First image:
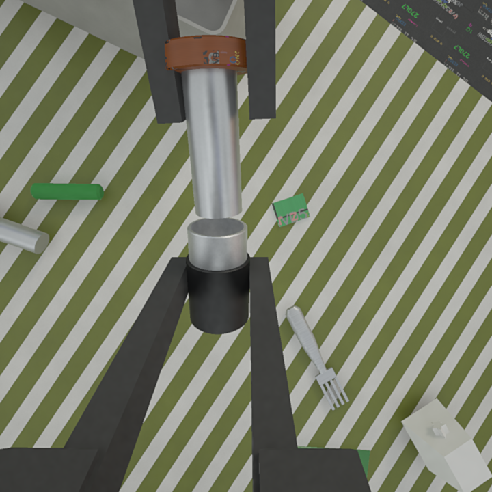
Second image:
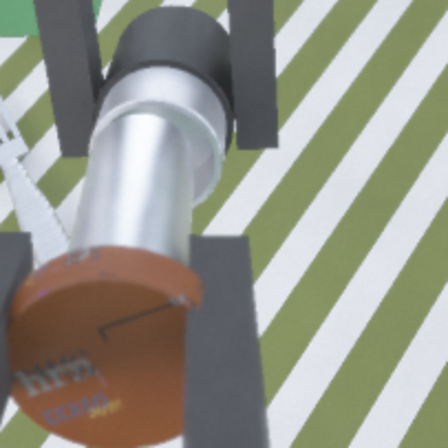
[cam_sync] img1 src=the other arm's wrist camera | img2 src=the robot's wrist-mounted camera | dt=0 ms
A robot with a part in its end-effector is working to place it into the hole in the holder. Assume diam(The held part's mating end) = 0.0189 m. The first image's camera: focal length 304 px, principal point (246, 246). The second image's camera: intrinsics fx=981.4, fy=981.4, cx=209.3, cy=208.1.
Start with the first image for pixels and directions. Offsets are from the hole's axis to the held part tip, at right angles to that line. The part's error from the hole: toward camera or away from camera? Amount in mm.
Toward camera, 4.2 mm.
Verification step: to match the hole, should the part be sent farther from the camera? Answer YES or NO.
YES
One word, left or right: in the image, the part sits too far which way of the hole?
right
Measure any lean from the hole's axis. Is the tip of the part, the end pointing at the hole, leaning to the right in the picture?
Yes
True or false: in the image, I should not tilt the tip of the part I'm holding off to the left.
False
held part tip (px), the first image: (218, 211)
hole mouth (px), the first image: (217, 226)
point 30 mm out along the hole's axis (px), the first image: (215, 153)
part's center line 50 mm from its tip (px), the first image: (209, 69)
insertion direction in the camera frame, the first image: [-0.02, 0.91, 0.41]
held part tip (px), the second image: (142, 161)
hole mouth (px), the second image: (155, 160)
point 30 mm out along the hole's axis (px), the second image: (136, 247)
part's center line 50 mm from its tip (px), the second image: (117, 336)
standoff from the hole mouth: 7.9 mm
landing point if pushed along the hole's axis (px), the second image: (147, 141)
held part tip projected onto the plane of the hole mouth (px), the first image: (219, 229)
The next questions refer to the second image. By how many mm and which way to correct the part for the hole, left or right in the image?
2.3 mm right
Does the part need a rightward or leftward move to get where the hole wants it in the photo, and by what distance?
Rightward, 2.3 mm
